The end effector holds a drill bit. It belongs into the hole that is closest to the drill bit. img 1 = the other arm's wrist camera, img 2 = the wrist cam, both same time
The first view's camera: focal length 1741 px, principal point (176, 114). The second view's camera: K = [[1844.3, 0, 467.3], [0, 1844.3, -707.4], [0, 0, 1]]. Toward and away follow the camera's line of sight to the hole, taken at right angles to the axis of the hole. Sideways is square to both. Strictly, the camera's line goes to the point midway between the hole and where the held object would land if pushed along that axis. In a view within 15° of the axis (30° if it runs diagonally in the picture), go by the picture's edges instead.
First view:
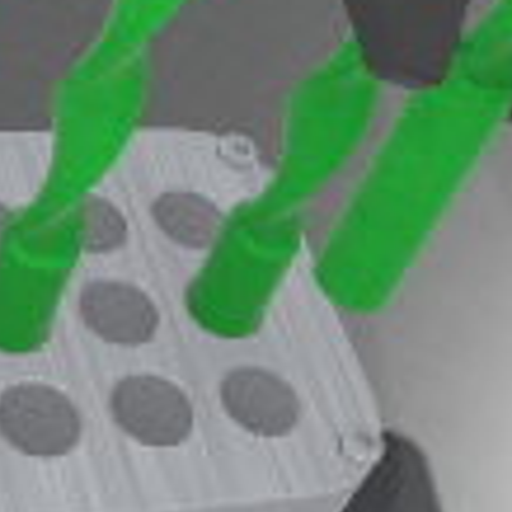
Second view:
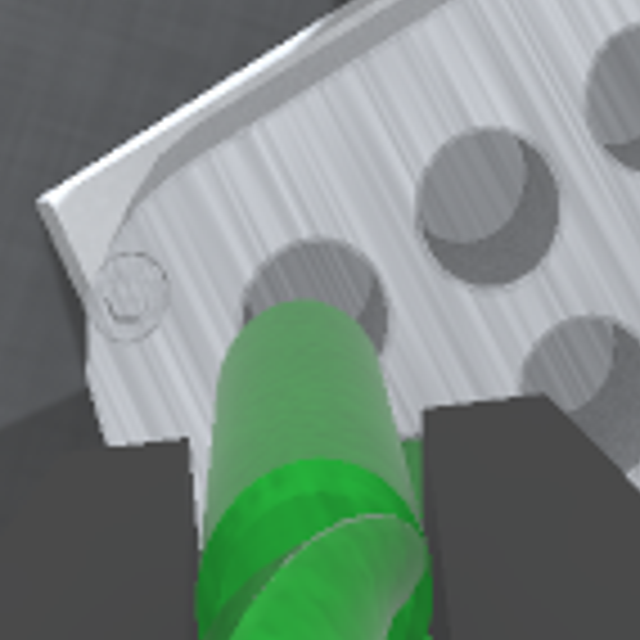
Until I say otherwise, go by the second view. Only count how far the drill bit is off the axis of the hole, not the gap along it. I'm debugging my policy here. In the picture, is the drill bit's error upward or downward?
Upward
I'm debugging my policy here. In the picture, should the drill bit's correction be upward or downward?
Downward
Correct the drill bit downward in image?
Yes
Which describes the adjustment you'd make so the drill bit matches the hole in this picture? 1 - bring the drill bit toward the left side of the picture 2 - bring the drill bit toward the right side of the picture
2
